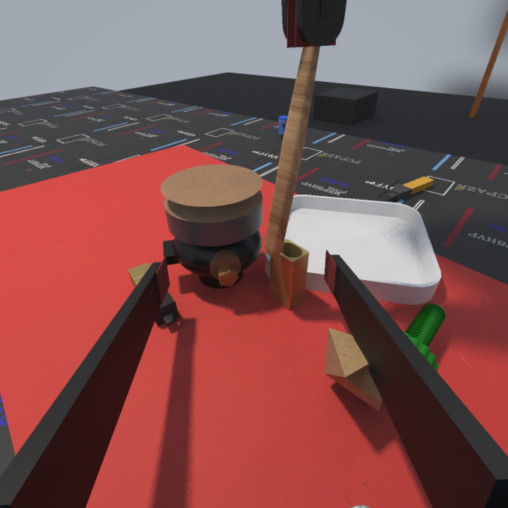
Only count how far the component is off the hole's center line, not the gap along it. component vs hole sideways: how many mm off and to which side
9.6 mm, left
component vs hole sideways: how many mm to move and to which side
9.6 mm, right
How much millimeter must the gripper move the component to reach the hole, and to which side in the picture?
9.6 mm to the right
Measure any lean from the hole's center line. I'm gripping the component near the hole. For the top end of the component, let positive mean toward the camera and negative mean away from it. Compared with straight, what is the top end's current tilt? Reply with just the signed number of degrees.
-8
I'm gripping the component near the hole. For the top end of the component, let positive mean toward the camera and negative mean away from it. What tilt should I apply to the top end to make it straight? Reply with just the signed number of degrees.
8
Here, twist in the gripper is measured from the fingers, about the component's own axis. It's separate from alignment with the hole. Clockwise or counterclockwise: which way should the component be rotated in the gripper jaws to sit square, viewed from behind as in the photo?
Clockwise
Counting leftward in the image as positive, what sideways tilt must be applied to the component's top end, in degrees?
8°
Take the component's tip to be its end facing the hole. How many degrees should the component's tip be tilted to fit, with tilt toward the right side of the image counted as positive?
8°
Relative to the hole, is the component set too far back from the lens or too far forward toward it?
Too far forward toward the lens, 9.6 mm.
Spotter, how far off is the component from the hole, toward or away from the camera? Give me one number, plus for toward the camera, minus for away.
+9.6 mm
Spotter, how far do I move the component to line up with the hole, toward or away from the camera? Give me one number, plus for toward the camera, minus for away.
-9.6 mm
